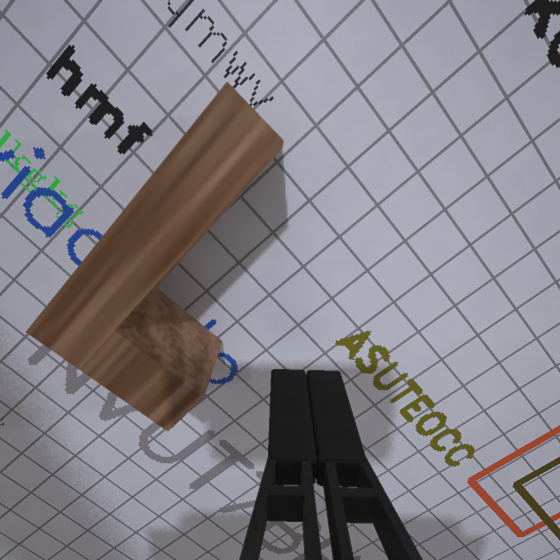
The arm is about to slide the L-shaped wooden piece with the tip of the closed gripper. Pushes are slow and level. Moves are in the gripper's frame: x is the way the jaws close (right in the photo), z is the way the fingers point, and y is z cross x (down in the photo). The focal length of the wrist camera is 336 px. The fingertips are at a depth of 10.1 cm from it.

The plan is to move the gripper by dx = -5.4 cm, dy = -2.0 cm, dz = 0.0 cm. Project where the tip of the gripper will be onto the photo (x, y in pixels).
(118, 314)

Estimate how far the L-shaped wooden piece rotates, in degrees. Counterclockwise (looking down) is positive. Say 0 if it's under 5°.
-41

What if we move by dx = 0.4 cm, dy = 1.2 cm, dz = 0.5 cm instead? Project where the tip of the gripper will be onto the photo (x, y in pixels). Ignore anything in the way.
(314, 401)
